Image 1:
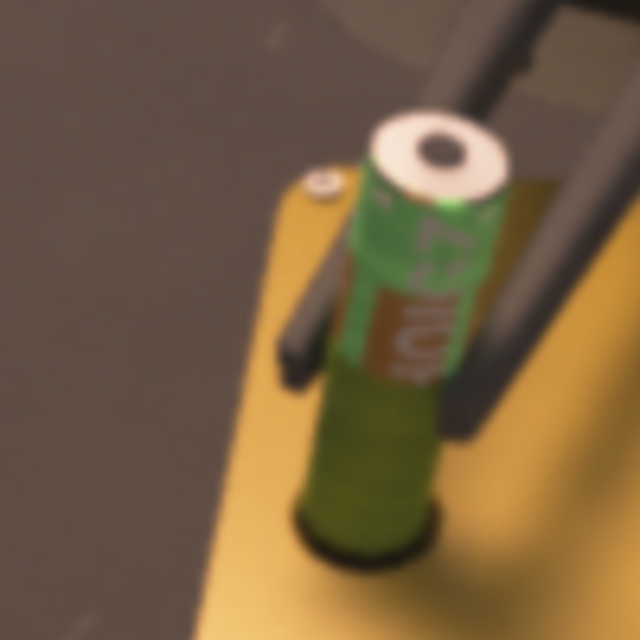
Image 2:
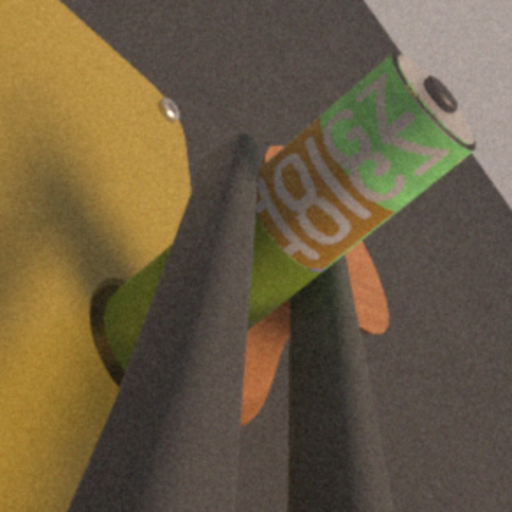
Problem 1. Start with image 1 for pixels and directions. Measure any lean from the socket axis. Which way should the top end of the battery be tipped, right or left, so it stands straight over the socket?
It should be tipped left.
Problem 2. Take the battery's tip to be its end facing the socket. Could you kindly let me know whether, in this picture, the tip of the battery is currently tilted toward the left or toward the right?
The tip is tilted toward the left.
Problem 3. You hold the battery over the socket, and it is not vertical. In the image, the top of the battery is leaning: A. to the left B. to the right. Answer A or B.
B
